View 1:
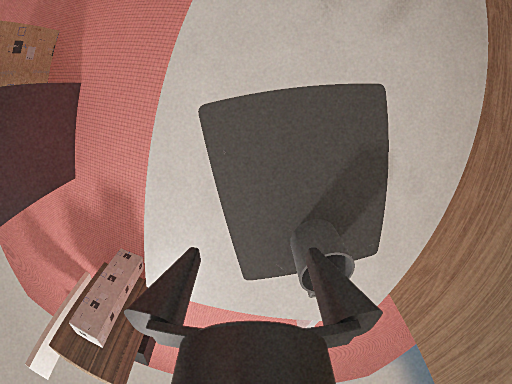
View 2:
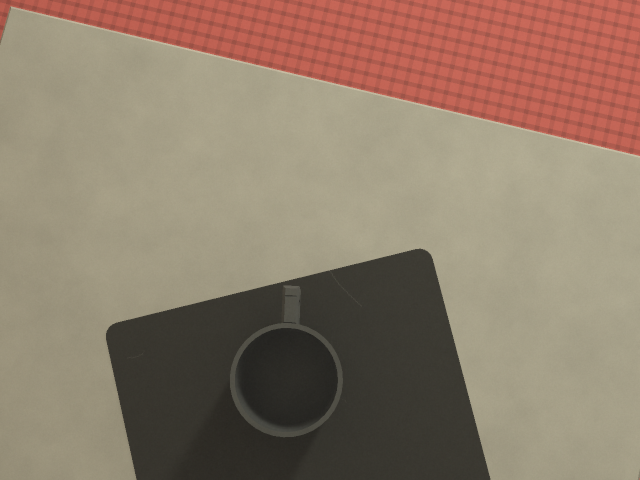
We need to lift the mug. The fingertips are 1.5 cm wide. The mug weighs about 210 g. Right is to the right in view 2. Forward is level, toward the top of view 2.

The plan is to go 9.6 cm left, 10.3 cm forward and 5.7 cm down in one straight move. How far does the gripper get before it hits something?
All the way
